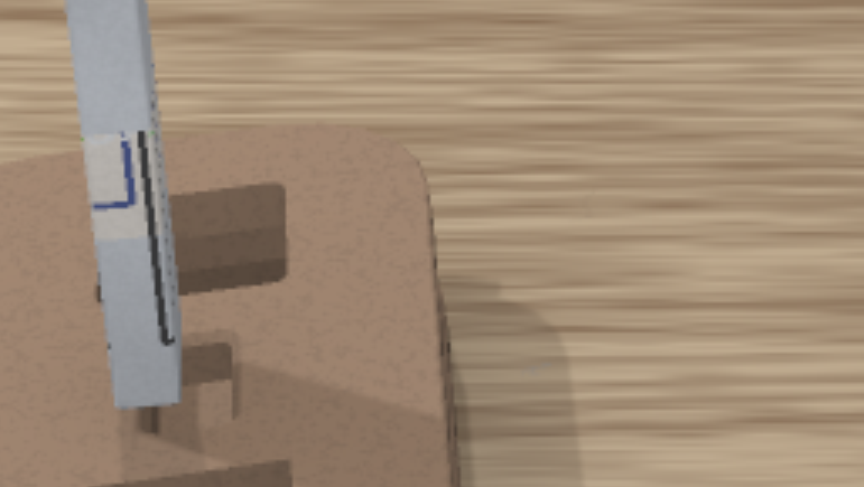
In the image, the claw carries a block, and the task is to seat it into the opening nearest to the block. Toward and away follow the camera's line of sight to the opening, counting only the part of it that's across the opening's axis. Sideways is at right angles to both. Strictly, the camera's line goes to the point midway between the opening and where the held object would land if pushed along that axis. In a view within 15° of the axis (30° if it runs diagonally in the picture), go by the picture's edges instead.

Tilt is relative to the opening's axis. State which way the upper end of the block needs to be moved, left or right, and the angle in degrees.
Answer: Left, 3 degrees
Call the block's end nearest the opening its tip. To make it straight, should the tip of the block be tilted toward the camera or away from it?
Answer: The tip should be tilted 5° toward the camera.
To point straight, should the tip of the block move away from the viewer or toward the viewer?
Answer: toward
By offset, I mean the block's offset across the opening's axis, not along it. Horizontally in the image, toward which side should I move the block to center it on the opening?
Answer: The right.
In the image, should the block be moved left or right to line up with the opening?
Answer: Right
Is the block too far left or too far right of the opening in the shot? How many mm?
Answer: Left, 4.4 mm
